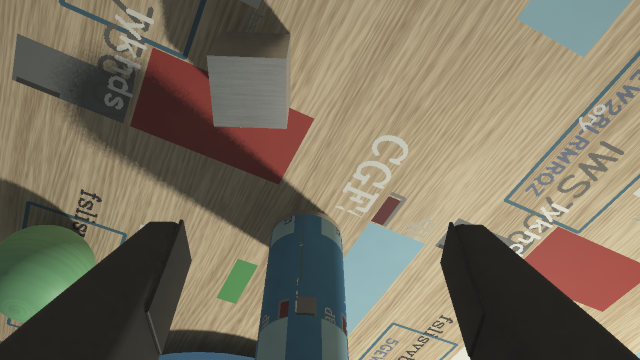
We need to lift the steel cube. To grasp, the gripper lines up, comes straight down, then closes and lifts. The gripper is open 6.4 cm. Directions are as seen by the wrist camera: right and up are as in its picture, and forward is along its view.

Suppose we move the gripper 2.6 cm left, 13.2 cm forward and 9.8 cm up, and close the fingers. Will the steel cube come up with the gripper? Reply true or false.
false

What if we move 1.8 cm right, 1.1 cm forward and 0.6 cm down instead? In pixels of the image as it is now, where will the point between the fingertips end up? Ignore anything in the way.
[384, 256]

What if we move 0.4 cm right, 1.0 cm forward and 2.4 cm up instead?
[330, 146]
